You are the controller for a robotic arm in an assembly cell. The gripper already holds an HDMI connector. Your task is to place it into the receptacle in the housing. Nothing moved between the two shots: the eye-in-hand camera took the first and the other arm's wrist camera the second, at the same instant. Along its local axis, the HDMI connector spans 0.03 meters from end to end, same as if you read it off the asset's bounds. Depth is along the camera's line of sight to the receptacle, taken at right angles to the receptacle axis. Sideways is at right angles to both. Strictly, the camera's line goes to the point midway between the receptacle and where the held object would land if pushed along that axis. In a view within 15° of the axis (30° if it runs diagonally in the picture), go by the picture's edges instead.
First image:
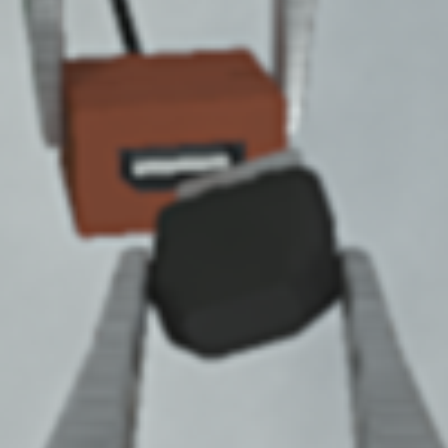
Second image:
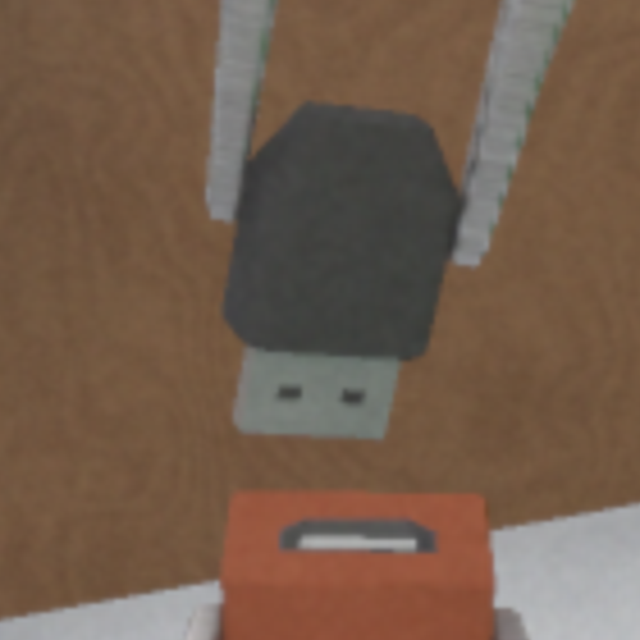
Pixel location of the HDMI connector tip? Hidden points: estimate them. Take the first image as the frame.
(245, 181)

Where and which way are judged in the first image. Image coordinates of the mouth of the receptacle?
(182, 167)

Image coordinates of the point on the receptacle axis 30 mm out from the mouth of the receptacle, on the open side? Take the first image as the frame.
(225, 258)

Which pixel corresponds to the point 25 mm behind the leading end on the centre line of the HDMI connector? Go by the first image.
(245, 298)

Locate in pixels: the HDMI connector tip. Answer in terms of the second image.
(305, 427)

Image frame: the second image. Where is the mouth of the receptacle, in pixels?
(358, 535)

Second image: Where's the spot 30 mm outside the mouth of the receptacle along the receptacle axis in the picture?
(362, 253)

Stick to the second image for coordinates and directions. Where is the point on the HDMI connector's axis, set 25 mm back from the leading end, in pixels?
(357, 168)

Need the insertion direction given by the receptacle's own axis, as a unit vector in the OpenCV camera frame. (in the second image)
[0.00, 0.88, 0.47]

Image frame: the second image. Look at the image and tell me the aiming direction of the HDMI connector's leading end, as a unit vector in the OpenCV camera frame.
[-0.19, 0.92, 0.34]

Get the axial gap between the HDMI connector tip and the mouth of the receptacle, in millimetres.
13.3 mm

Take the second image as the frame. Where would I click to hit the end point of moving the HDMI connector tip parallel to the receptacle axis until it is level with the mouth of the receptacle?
(305, 547)

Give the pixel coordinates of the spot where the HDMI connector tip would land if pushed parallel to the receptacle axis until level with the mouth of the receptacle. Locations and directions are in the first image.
(224, 145)

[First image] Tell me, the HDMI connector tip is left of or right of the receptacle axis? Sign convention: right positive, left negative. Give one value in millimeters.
5.6

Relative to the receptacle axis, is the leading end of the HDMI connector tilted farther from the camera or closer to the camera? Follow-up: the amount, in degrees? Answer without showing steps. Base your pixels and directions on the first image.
closer, 3 deg

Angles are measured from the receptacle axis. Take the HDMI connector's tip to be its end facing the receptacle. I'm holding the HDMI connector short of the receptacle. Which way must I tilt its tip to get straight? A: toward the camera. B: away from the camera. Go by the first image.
B

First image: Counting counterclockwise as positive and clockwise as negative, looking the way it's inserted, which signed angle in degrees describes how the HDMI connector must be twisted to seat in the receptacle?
-19°

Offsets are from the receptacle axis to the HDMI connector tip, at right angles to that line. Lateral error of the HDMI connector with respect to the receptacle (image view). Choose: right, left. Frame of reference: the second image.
Left

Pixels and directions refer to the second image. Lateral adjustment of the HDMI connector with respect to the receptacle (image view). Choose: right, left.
Right

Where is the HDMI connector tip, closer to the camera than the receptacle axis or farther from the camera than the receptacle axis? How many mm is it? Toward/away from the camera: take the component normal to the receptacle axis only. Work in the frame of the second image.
closer, 2.2 mm

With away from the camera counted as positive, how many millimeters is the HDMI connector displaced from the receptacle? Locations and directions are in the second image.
-2.2 mm
